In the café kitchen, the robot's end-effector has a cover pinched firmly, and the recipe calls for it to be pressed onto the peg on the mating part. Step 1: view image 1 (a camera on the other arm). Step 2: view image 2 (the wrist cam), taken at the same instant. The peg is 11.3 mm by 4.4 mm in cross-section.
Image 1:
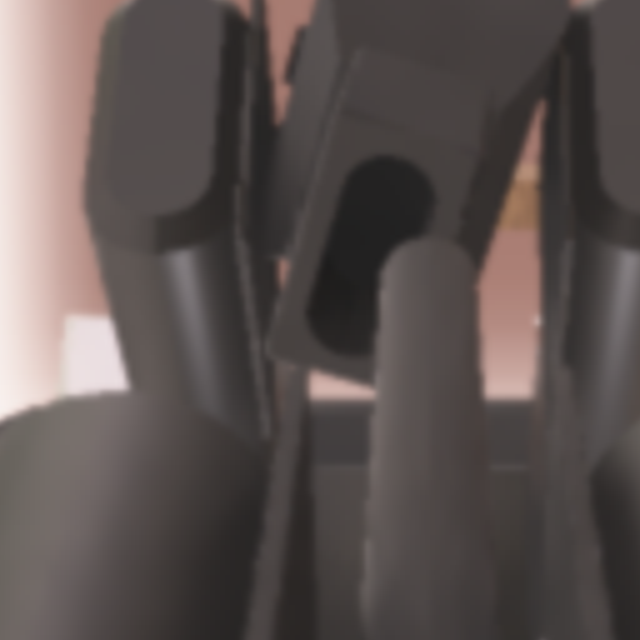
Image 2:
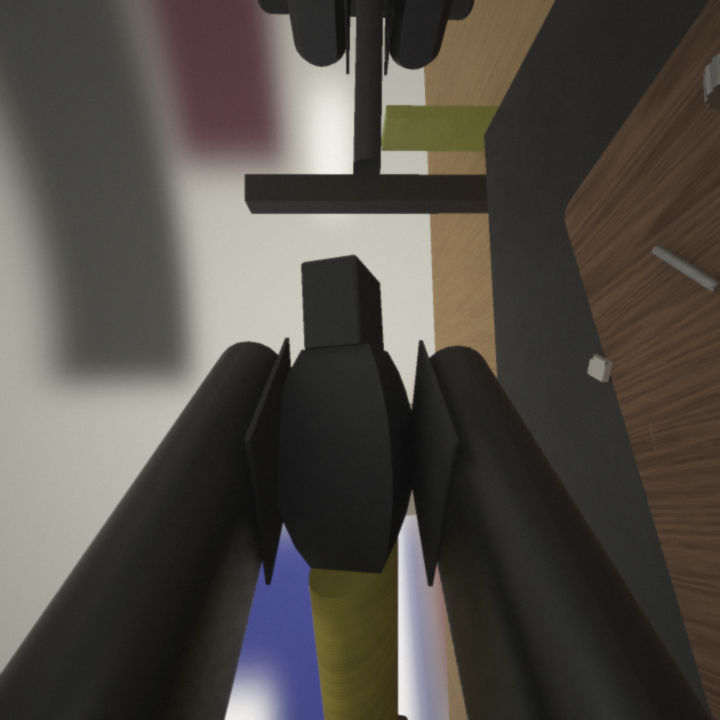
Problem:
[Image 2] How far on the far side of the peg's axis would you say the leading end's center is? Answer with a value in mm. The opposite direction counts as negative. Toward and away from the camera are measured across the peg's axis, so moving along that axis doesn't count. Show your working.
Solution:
Image 2: leading end at (344, 273), peg at (366, 178)
Image 1: leading end at (370, 259), peg at (430, 352)
Let g be the gap along the axis, d the offset away from image 2's camera, and s the offset to the right in image 2
s ≈ -3.3 mm
In image 2 it looks 13.6 mm out along the axis: 0.87 g + 0.49 d + 0.01 s = 13.6
In image 1 it looks 5.1 mm out along the axis: 0.41 g + 0.91 d = 5.1
Solving: g = 16.8 mm, d = -2.0 mm
Answer: -2.0
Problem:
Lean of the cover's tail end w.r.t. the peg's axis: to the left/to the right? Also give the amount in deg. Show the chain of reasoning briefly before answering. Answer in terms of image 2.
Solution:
Leading end at (344, 273)
50 mm back along its center line: (360, 602)
If it were straight, that would be at (337, 602)
The difference has a component of 23.4 px to the right
At about 6.74 px/mm, that's 23.4 / 6.74 = 3.5 mm
Its tail end leans asin(3.5 / 50) = 4° that way, so its leading end points to the left
Answer: 4 deg right
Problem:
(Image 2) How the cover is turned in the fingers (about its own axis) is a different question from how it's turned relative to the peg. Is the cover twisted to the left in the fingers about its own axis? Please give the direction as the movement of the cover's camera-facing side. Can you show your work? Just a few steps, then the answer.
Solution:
Across its leading end, its midline runs from (319, 276) to (370, 269)
Square in the fingers, that would run from (317, 274) to (370, 271)
So it's rolled about 17° to the left
Answer: Yes
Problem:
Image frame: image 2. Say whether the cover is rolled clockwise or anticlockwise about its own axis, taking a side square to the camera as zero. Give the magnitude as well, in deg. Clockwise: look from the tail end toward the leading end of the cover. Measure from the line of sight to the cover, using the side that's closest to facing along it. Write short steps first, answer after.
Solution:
Across its leading end, its midline runs from (319, 276) to (370, 269)
Square to the camera, that would run from (317, 274) to (370, 271)
So it's rolled about 17° anticlockwise
Answer: 17 deg anticlockwise
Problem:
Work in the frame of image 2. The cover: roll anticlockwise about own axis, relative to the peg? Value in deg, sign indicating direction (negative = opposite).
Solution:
17
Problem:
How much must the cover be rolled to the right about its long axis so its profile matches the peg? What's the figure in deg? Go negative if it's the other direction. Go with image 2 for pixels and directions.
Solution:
17
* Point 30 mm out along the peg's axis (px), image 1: (430, 149)
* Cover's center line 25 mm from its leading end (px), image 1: (406, 122)
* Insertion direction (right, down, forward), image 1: [0.00, 0.44, -0.90]
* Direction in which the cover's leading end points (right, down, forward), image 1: [-0.07, 0.44, -0.89]
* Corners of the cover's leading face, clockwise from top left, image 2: (299, 261), (356, 253), (380, 282), (335, 287)
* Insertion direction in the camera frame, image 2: [0.02, -1.00, 0.08]
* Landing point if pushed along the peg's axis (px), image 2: (346, 171)
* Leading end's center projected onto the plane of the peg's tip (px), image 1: (360, 389)
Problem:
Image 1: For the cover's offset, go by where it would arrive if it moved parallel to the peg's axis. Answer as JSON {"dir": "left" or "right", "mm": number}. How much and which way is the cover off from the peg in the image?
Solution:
{"dir": "left", "mm": 3.2}
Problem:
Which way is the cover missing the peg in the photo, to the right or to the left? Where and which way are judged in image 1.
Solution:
It's missing it to the left.
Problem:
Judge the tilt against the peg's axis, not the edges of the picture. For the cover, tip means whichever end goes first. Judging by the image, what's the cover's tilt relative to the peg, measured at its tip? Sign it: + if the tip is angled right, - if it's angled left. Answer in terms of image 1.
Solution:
-4°
